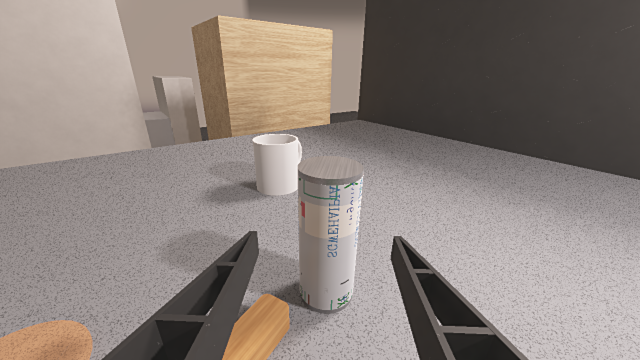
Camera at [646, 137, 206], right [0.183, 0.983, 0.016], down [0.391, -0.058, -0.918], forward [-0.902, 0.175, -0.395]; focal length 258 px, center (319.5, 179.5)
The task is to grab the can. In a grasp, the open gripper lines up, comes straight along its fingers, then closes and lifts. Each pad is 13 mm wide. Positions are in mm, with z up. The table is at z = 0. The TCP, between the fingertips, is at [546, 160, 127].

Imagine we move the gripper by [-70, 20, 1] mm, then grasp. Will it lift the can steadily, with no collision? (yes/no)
no

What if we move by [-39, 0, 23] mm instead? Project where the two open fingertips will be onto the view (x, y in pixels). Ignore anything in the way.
[257, 170] and [367, 173]

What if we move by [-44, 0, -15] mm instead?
[262, 220] and [359, 223]
